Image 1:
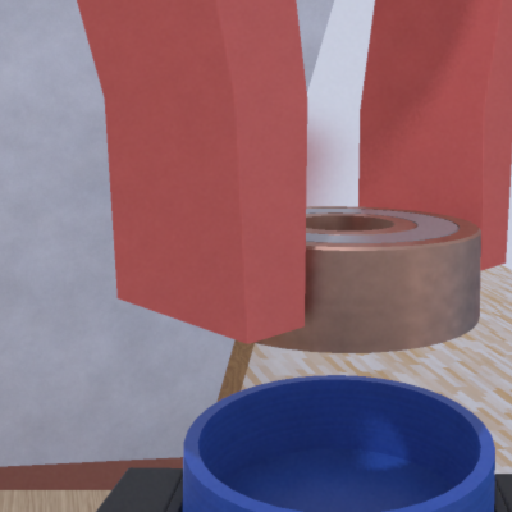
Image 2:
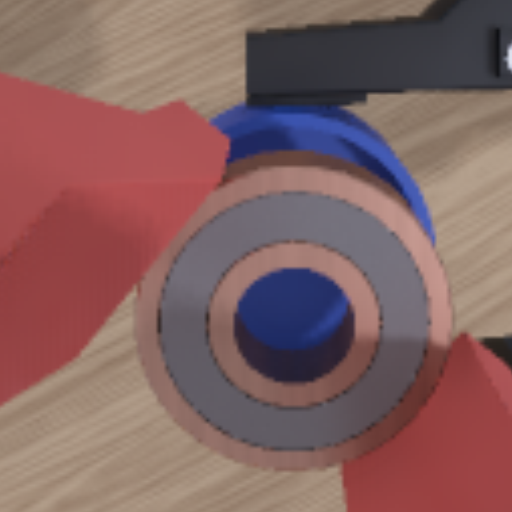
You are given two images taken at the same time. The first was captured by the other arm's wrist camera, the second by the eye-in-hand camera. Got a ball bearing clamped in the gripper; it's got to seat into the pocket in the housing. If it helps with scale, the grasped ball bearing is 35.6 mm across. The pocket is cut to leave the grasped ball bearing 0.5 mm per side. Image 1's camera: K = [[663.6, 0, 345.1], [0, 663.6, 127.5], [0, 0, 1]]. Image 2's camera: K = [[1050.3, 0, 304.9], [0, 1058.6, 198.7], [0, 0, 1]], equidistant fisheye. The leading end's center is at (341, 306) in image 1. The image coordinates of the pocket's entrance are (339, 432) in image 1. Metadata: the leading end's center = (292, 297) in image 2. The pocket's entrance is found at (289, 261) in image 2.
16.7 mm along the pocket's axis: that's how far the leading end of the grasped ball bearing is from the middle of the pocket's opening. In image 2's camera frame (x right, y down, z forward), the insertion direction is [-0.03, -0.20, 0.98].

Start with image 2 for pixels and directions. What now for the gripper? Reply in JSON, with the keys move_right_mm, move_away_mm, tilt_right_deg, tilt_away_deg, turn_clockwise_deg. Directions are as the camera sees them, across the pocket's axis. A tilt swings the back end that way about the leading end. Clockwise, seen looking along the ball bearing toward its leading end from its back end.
{"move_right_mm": 0.0, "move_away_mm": 0.0, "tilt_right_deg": 0, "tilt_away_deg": 0, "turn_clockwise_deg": 0}
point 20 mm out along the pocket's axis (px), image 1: (342, 281)
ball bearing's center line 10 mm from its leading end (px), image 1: (343, 230)
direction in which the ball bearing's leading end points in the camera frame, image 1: [-0.02, 1.00, 0.01]
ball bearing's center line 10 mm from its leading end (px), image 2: (294, 323)
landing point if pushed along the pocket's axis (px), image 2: (289, 261)
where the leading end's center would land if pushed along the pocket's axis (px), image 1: (339, 432)
